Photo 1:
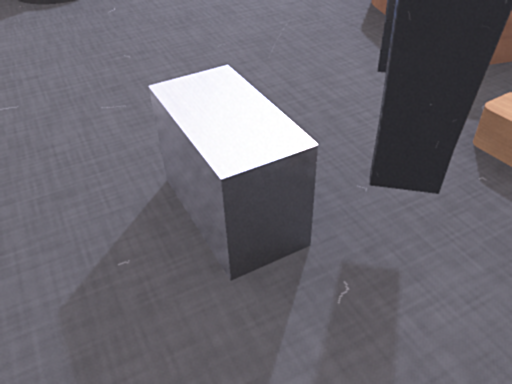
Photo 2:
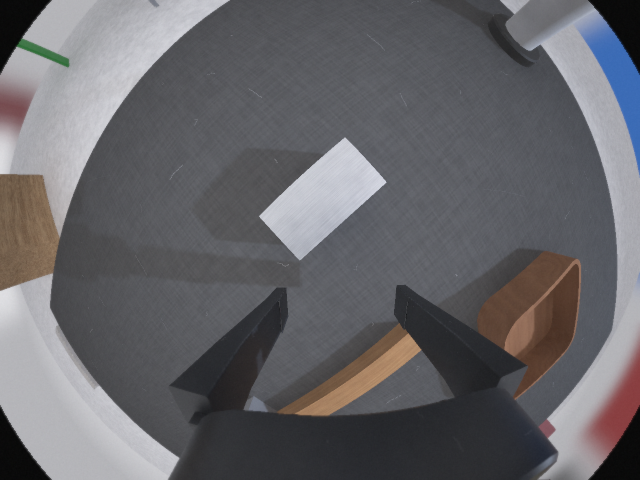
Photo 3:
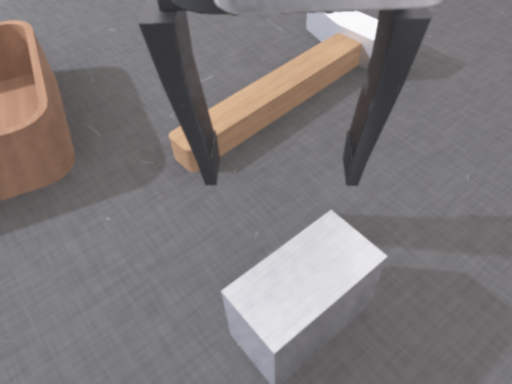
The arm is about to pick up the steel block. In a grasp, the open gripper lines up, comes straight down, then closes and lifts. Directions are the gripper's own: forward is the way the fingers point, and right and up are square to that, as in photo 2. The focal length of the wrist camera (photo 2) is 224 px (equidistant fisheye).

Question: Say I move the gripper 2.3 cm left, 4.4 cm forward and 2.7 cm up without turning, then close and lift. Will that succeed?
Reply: No.

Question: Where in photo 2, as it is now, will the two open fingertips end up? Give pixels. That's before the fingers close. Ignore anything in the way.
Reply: [267, 250] and [354, 249]

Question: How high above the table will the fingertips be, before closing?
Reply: 0.5 cm

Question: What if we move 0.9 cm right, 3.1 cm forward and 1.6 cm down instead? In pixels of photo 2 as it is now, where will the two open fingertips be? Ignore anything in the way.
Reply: [306, 304] and [393, 302]

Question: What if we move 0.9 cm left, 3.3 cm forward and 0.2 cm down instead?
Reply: [283, 288] and [372, 287]
